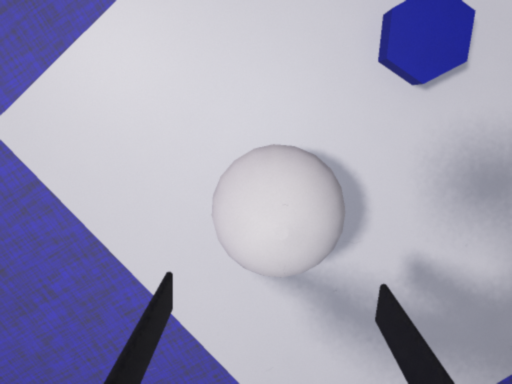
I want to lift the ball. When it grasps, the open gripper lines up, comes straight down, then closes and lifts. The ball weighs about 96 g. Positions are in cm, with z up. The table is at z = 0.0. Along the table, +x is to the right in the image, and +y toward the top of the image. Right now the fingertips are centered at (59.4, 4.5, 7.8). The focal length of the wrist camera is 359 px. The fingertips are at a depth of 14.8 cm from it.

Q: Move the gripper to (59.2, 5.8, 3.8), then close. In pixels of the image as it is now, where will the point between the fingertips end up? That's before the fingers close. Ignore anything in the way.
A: (269, 232)

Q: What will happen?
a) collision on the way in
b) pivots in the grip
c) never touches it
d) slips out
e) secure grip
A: e

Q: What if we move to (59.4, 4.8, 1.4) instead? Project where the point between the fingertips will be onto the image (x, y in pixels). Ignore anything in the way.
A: (271, 235)

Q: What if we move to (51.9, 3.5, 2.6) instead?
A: (139, 263)
